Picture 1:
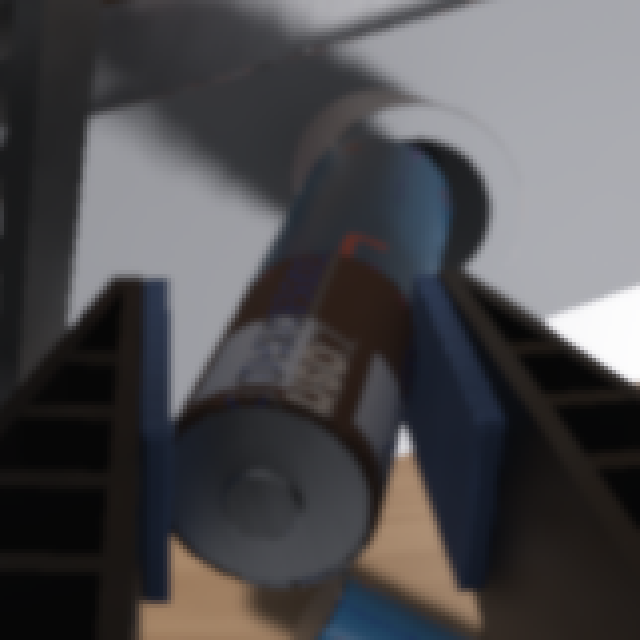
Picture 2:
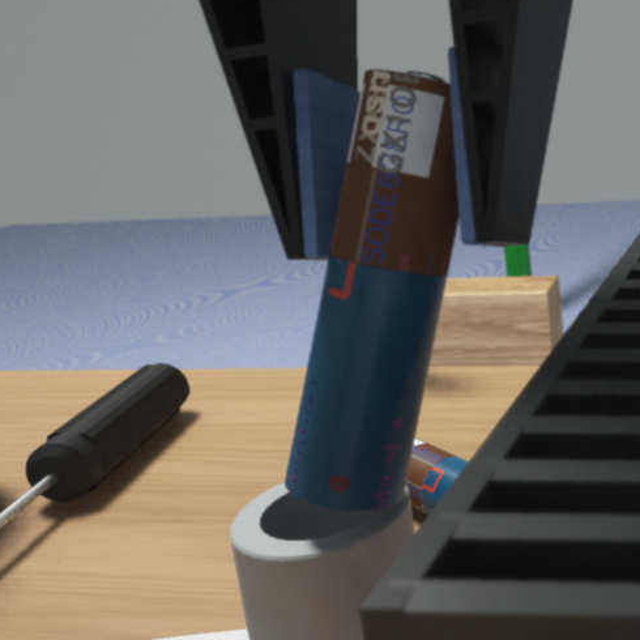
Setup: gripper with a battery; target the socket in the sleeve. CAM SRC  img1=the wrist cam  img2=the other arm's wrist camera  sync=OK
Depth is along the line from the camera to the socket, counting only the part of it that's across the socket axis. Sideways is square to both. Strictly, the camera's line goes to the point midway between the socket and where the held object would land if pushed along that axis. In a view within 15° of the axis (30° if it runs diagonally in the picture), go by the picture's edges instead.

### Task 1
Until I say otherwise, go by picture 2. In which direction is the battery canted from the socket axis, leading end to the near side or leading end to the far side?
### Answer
near side

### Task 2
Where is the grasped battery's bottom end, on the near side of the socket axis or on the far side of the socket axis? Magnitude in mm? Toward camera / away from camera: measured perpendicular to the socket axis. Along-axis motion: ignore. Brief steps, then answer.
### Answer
Leading end at (344, 489), socket at (322, 507)
Gap along the axis ≈ 4.3 mm
Pushed straight in, it lands at (348, 514)
Its miss has a component of 12.7 px to the near side
Scale that way ≈ 3.0 px/mm
Offset = 12.7 / 3.0 = 4.2 mm
So: near side, 4.2 mm

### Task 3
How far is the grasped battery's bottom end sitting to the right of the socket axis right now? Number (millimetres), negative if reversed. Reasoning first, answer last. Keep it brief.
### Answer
Leading end at (344, 489), socket at (322, 507)
Gap along the axis ≈ 4.3 mm
Pushed straight in, it lands at (348, 514)
Its miss has a component of 25.4 px right
Scale that way ≈ 6.66 px/mm
Offset = 25.4 / 6.66 = 3.8 mm
So: 3.8
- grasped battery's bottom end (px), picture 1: (376, 206)
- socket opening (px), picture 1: (416, 213)
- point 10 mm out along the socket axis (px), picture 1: (427, 223)
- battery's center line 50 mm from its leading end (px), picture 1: (300, 407)
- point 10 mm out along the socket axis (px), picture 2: (313, 450)
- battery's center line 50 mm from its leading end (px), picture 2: (406, 178)
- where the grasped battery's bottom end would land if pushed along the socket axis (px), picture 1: (372, 202)

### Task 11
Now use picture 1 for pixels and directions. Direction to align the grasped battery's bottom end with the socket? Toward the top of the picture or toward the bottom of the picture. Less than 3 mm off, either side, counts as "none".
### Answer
none

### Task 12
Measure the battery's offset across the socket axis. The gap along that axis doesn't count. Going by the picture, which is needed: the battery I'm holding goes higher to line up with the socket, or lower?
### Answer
lower
